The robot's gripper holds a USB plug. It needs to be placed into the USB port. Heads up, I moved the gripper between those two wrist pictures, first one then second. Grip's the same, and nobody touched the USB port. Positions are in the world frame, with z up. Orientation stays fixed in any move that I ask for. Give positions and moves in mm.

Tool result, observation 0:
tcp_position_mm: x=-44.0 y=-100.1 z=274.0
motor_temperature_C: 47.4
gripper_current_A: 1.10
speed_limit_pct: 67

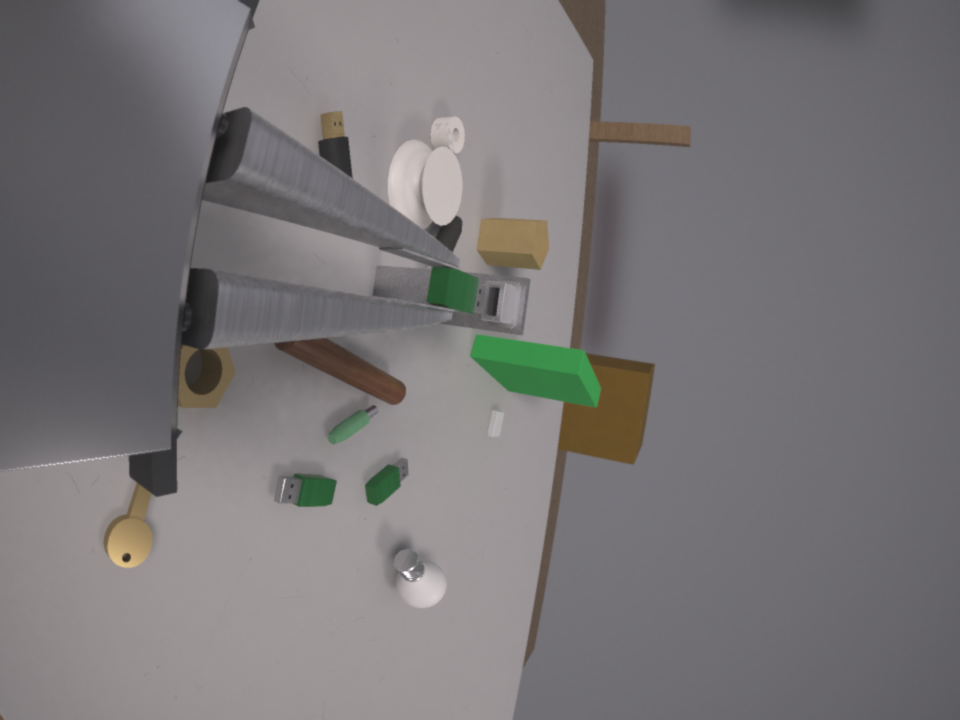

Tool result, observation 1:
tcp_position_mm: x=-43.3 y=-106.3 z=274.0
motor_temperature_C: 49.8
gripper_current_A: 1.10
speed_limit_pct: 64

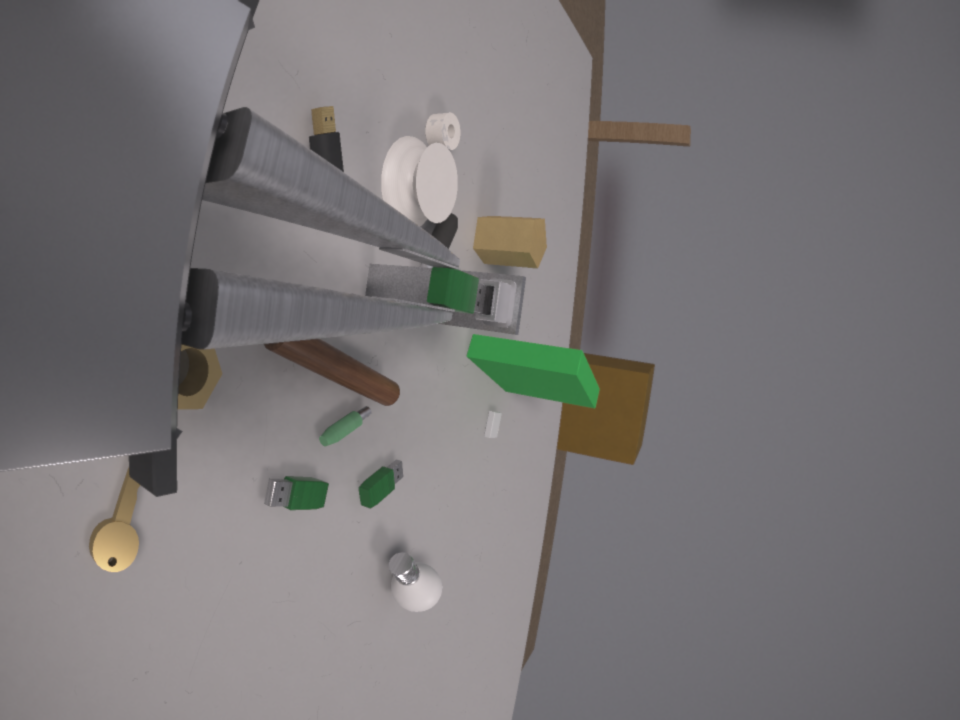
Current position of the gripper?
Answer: x=-43.3 y=-106.3 z=274.0
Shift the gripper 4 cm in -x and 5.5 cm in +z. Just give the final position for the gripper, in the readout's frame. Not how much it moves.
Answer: x=-83.3 y=-106.3 z=329.0
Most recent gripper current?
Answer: 1.10 A
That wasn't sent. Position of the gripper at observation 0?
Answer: x=-44.0 y=-100.1 z=274.0
